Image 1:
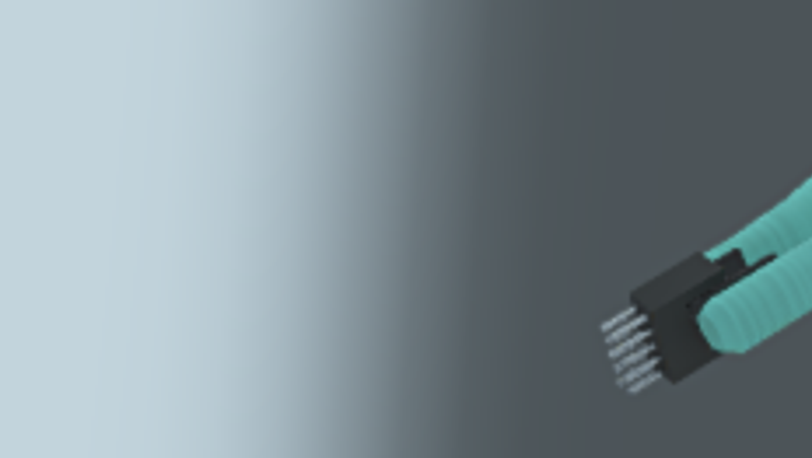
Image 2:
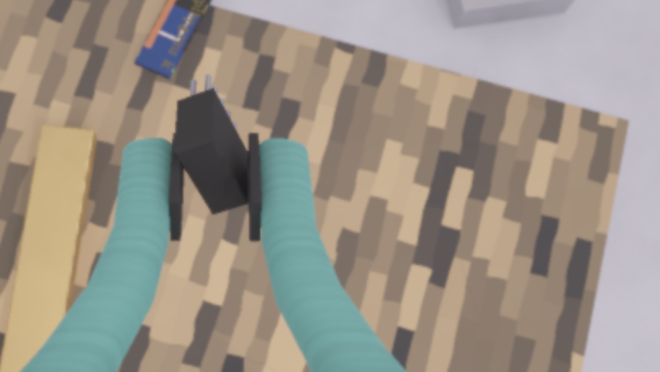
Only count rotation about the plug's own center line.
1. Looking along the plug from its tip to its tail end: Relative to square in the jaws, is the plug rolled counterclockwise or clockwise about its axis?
Clockwise
